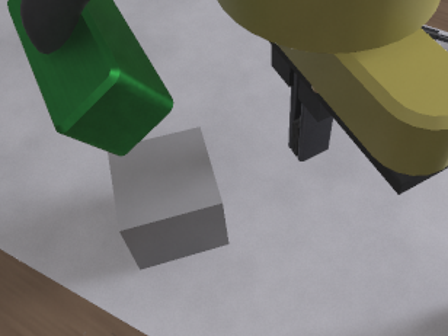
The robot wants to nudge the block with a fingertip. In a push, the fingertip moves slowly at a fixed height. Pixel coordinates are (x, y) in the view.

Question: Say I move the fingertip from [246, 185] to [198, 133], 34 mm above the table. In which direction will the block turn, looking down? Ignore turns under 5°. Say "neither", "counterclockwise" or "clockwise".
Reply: counterclockwise
